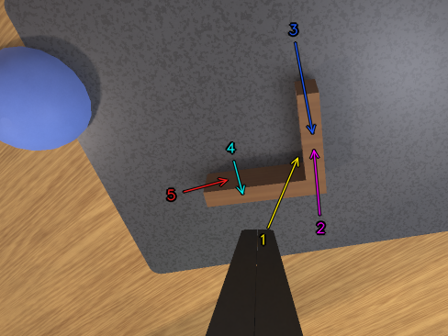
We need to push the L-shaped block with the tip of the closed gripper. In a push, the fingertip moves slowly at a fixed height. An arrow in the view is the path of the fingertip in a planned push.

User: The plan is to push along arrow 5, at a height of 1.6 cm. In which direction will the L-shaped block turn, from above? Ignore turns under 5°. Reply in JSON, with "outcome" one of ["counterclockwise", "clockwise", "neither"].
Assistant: {"outcome": "neither"}
